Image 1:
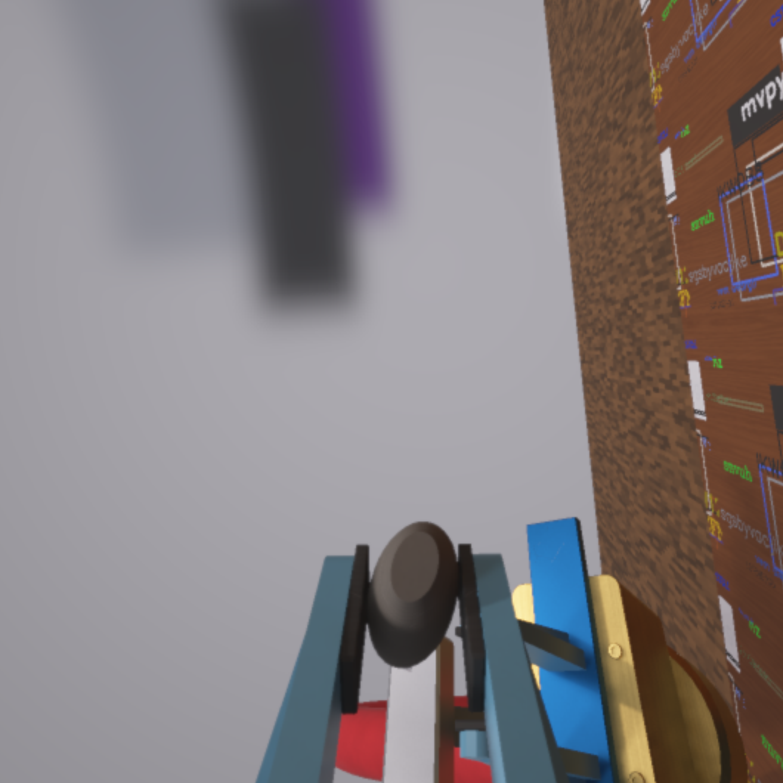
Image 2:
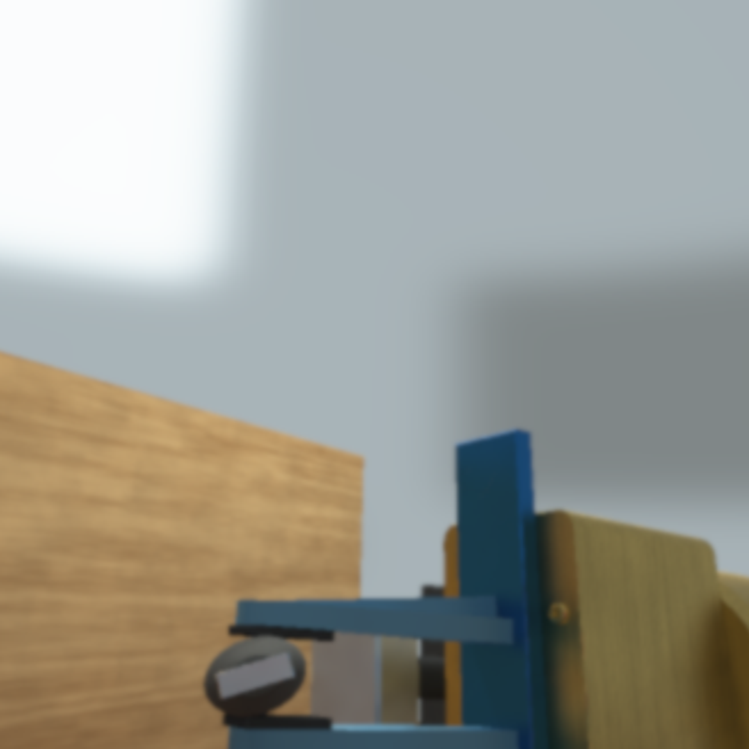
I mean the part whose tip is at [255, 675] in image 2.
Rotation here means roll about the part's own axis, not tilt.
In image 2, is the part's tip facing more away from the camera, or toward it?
toward
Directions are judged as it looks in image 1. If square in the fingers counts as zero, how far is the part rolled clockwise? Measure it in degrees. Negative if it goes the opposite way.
19
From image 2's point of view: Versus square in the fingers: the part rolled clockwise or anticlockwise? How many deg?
19 degrees anticlockwise
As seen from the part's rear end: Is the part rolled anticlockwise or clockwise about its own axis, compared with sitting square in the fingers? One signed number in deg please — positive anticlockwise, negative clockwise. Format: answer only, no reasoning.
-19
